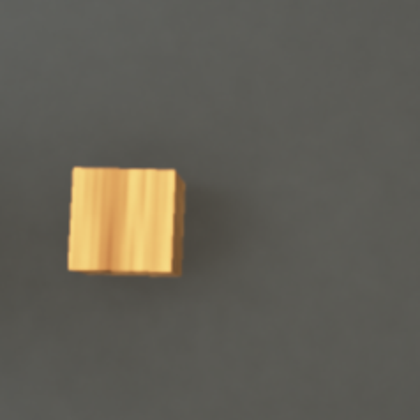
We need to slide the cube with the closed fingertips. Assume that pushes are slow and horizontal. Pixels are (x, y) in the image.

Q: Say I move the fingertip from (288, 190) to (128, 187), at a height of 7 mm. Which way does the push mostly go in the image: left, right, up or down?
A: left

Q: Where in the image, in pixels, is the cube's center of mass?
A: (129, 224)

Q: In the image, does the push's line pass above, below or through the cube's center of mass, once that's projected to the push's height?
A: Above it

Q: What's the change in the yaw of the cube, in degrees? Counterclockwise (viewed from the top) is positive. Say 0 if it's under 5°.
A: 67
